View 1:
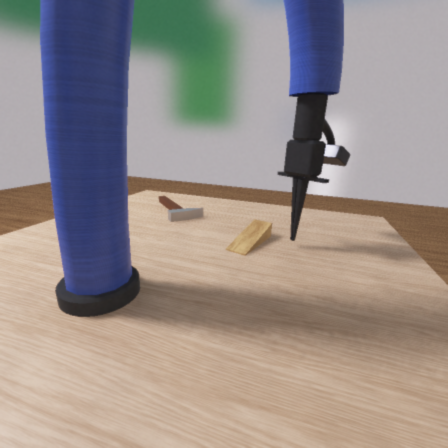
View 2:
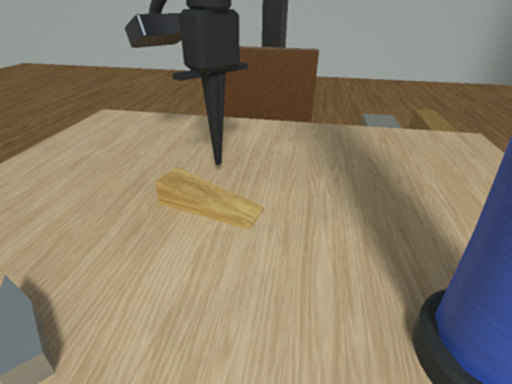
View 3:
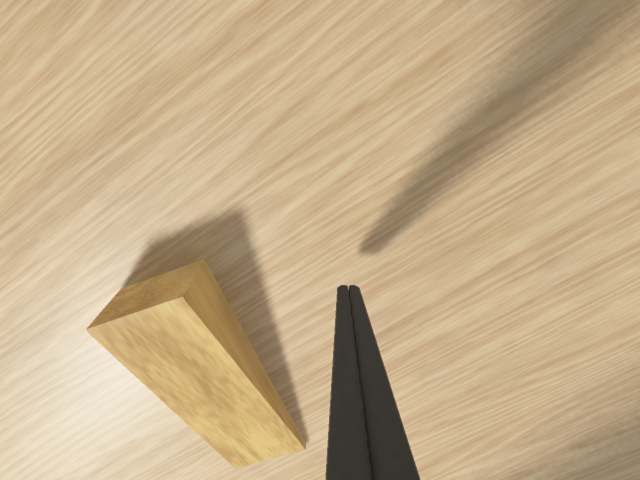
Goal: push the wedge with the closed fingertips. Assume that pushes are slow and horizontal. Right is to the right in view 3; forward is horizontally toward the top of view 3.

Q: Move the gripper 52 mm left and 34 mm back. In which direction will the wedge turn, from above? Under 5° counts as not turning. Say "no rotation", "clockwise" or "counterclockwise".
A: no rotation

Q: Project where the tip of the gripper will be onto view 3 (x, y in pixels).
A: (218, 361)

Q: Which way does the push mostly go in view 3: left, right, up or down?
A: left

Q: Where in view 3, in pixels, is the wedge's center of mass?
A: (201, 364)

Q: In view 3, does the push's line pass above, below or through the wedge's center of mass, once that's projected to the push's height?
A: Through it
